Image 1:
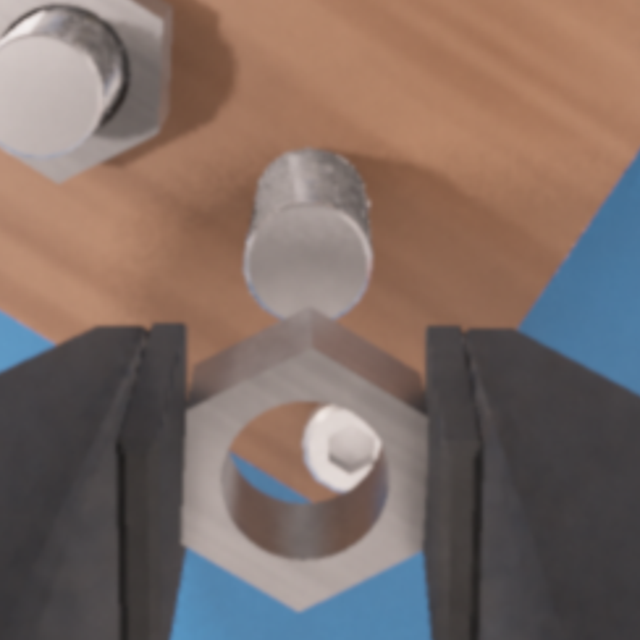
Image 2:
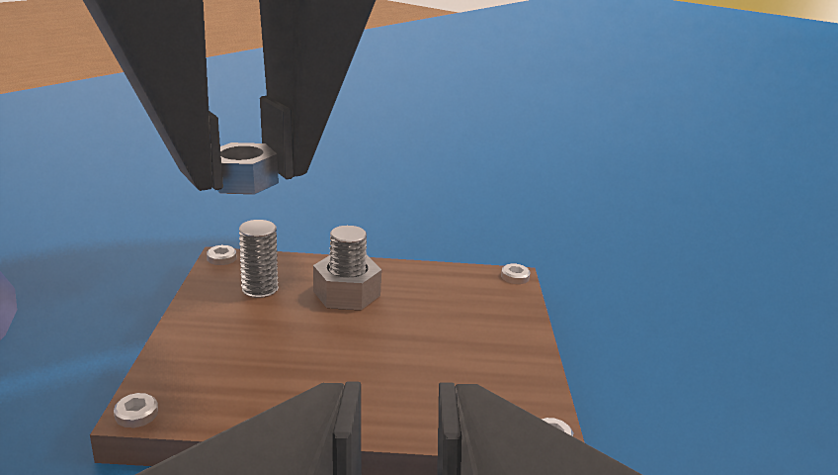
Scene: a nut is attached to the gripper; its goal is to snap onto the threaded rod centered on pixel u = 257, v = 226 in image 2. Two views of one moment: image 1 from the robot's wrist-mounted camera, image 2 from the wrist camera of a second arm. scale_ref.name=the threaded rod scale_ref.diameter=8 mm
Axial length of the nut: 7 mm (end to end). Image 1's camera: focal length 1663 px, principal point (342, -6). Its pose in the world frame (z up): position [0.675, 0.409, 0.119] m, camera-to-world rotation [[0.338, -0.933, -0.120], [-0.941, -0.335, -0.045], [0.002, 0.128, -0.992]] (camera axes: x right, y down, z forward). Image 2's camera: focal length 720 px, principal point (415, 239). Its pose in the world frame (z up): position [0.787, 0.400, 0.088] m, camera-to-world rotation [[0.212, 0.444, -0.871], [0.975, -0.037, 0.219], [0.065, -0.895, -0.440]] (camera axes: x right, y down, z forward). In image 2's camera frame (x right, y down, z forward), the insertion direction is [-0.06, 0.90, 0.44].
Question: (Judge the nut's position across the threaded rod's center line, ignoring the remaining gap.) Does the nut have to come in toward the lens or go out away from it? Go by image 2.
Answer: in
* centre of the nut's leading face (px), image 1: (304, 428)
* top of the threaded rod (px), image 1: (307, 264)
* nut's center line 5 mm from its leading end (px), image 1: (305, 466)
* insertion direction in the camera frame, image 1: [0.00, -0.13, 0.99]
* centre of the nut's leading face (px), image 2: (244, 183)
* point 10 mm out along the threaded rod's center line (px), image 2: (256, 182)
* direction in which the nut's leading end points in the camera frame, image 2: [-0.03, 0.90, 0.44]
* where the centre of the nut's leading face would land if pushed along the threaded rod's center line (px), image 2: (245, 213)
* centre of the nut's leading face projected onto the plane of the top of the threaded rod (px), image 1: (306, 384)
